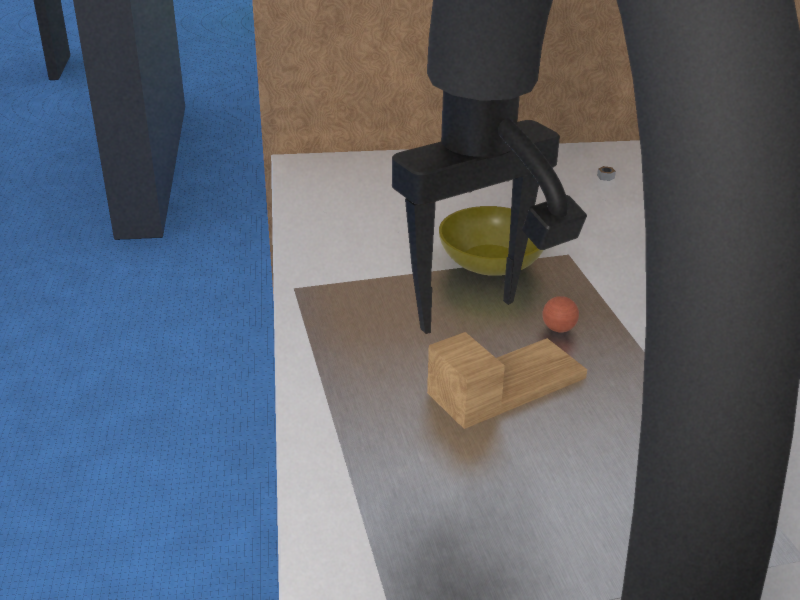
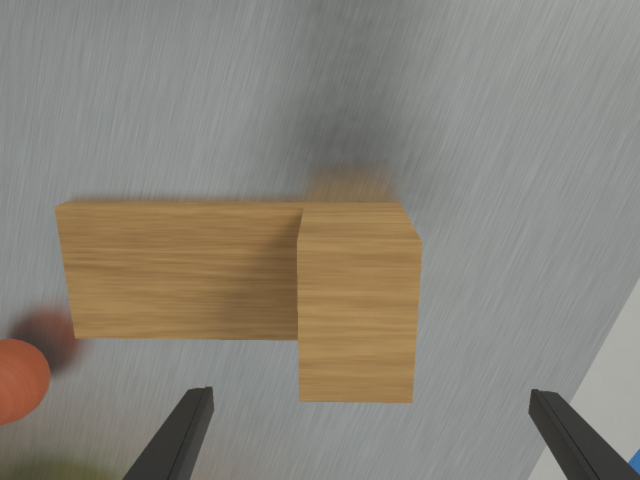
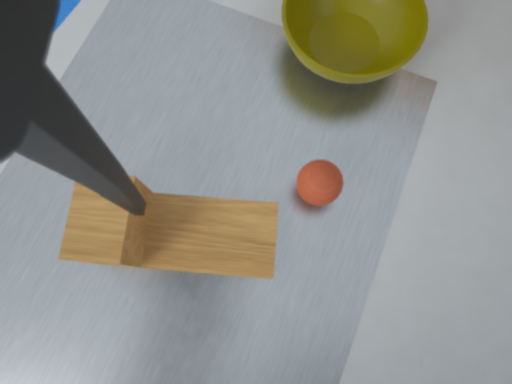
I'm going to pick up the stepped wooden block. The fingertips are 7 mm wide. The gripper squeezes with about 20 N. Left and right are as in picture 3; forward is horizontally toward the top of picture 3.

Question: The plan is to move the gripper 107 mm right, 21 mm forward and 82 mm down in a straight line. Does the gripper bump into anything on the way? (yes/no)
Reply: yes
